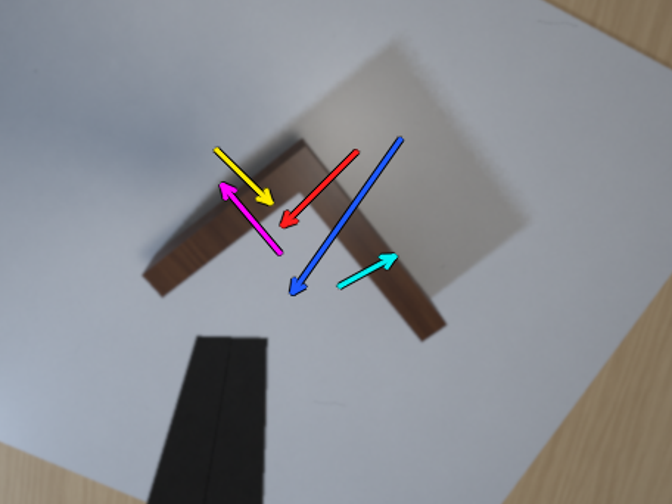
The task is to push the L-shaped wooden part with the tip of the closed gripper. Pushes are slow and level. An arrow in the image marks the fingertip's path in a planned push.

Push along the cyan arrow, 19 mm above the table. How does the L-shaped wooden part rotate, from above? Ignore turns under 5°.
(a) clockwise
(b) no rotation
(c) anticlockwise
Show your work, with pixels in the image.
The push goes from [339, 286] to [394, 256].
In the image, it goes mostly right.
The center of mass is at [301, 233].
The push's line passes below the center of mass.
Pushing right, below the center of mass, turns it counterclockwise.
Answer: c
